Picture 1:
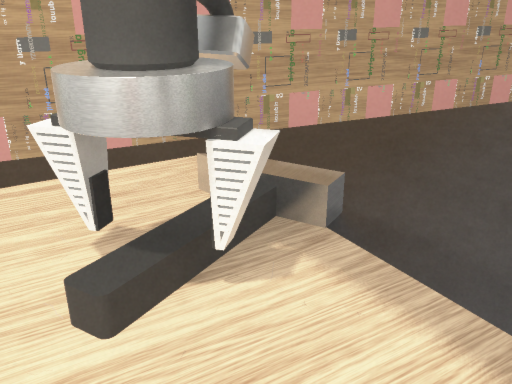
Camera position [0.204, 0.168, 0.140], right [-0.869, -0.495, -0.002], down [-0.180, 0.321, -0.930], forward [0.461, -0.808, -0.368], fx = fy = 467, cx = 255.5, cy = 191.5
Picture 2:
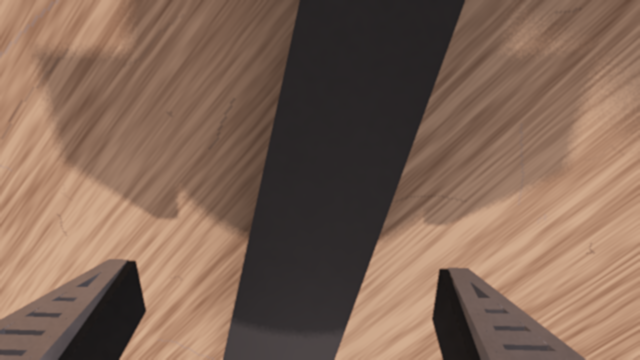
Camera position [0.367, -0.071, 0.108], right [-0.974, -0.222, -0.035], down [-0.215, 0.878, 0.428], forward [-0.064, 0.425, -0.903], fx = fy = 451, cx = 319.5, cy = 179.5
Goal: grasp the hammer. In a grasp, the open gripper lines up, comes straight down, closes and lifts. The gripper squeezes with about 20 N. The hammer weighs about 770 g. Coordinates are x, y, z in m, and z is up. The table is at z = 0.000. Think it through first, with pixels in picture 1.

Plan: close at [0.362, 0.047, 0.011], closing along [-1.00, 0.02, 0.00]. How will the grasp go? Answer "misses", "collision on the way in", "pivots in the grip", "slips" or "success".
Open fingertips: [44, 284] and [144, 327]
Their height above the table: 0.011 m
Way in: clear.
The fingers overlap it by 0.012 m from their tips.
Width at the pads: 0.027 m
Once gripped, the pads press on it head-on.
Weight: about 770 g
Center of mass: [269, 190], 0.163 m horizontally from the middle of where it's gripped
That's more twist than the pads can resist.
Answer: pivots in the grip
